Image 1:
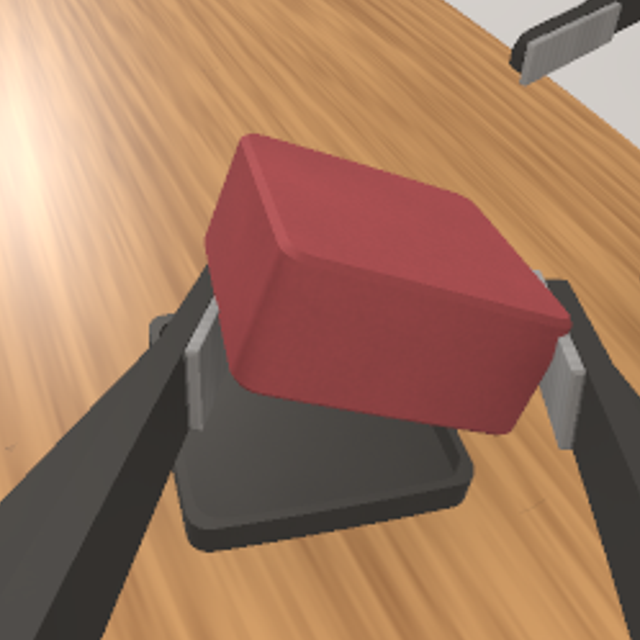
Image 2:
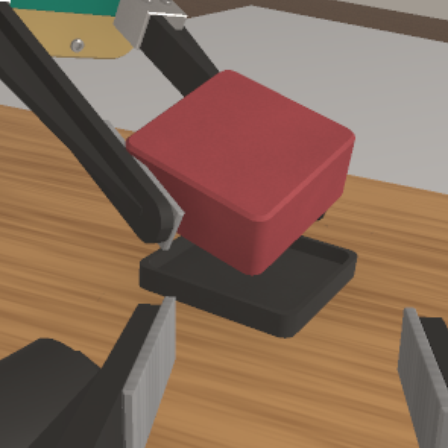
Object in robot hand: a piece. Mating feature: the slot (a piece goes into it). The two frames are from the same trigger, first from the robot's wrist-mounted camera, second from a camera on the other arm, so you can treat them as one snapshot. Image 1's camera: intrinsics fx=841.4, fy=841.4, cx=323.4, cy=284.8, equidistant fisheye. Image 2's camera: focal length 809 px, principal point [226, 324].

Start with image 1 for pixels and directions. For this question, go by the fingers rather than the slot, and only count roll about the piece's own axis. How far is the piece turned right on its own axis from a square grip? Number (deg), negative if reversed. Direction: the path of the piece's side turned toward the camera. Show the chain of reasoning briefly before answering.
Across its bottom, its midline runs from [219, 304] to [461, 357]
Square in the fingers, that would run from [220, 284] to [470, 379]
So it's rolled about 18° right
Answer: 18
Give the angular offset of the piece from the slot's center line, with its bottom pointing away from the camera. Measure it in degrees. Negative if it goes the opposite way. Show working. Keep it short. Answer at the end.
If it were straight, the piece would be seen about 47° from end-on
It's seen about 64° from end-on
Its rear end leans 64 - 47 = 17° away from the camera, so its bottom points towards the camera
Answer: -17
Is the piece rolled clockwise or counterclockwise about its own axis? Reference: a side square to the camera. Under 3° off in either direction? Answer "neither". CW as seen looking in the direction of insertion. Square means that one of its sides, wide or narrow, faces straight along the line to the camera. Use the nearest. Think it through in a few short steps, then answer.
Across its bottom, its midline runs from [219, 304] to [461, 357]
Square to the camera, that would run from [225, 277] to [470, 388]
So it's rolled about 26° counterclockwise
Answer: counterclockwise
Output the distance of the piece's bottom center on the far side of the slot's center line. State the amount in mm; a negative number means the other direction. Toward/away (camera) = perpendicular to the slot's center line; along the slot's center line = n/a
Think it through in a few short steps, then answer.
Image 1: bottom at [347, 333], slot at [302, 394]
Image 2: bottom at [236, 197], slot at [252, 258]
Let g be the gap along the axis, d the offset away from image 1's camera, and s the offset to the right in image 1
s ≈ 5.9 mm
In image 1 it looks 10.6 mm out along the axis: 0.67 g + 0.74 d - 0.02 s = 10.6
In image 2 it looks 16.4 mm out along the axis: 0.9 g - 0.32 d - 0.29 s = 16.4
Solving: g = 19.1 mm, d = -2.8 mm
Answer: -2.8
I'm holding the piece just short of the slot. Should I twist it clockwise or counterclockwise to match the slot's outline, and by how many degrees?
Counterclockwise, 6 degrees.
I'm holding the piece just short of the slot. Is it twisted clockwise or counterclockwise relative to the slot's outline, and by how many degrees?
Clockwise, 6 degrees.
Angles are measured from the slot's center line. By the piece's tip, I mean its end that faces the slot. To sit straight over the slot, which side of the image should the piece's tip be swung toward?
Right
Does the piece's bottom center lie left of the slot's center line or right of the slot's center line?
right
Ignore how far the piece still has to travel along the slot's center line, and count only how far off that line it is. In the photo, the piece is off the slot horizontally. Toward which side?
The right side
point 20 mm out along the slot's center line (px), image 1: [313, 311]
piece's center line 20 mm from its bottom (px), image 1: [397, 223]
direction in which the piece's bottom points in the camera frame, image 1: [-0.36, 0.84, 0.40]
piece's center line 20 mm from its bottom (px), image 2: [242, 139]
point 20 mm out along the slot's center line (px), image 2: [259, 193]
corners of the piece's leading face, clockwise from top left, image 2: [126, 202], [222, 127], [342, 192], [253, 278]
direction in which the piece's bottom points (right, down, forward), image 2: [-0.06, 0.62, 0.78]
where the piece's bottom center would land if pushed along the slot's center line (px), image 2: [230, 258]
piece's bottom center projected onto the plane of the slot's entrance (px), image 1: [334, 411]
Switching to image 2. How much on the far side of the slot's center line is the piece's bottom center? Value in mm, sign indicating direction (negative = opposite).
-1.9
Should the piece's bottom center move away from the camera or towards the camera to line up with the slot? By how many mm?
away, 1.9 mm
